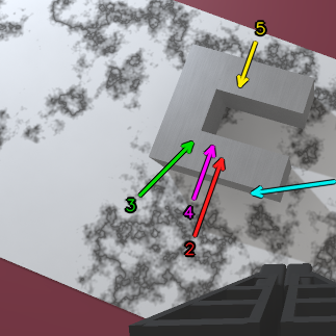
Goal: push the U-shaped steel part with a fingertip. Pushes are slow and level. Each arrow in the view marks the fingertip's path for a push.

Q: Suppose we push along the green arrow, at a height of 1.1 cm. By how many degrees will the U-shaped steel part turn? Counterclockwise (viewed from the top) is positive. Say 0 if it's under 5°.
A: -11
